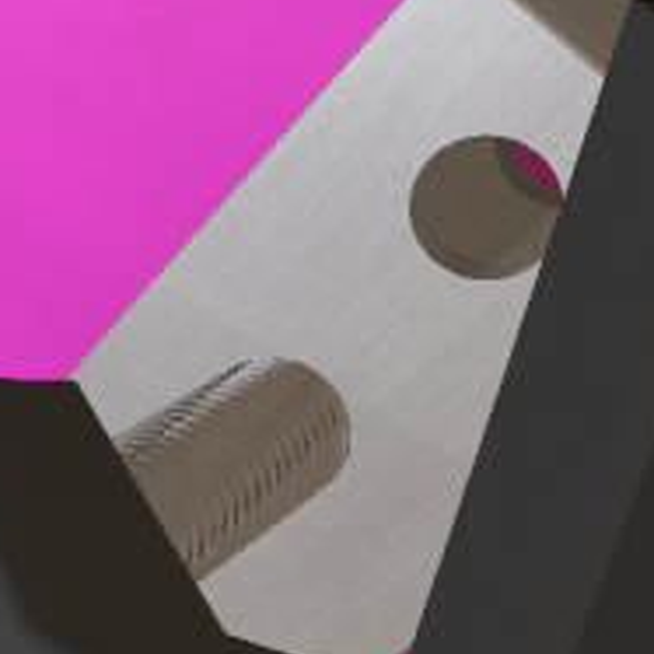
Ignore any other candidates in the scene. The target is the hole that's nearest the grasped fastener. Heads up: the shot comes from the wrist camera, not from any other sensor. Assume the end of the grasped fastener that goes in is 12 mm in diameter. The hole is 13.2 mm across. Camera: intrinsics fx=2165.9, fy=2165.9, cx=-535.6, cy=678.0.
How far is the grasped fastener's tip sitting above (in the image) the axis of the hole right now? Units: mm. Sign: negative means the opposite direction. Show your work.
Tip at (276, 428), hole at (485, 208)
Gap along the axis ≈ 43.2 mm
Pushed straight in, it lands at (474, 258)
Its miss has a component of 50.4 px toward the bottom of the picture
Scale that way ≈ 10.93 px/mm
Offset = 50.4 / 10.93 = 4.6 mm
So: -4.6
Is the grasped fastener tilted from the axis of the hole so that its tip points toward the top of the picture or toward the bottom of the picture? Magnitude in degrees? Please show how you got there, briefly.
Tip at (276, 428)
20 mm back along its center line: (167, 500)
If it were straight, that would be at (160, 528)
The difference has a component of 27.2 px toward the top of the picture
At about 12.42 px/mm, that's 27.2 / 12.42 = 2.2 mm
Its rear end leans asin(2.2 / 20) = 6° that way, so its tip points toward the bottom of the picture
So: Down, 6°
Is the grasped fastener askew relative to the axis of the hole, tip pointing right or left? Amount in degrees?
0°
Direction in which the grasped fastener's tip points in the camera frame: [0.64, -0.34, 0.69]
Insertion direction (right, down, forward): [0.65, -0.43, 0.63]
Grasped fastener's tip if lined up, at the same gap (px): (285, 373)
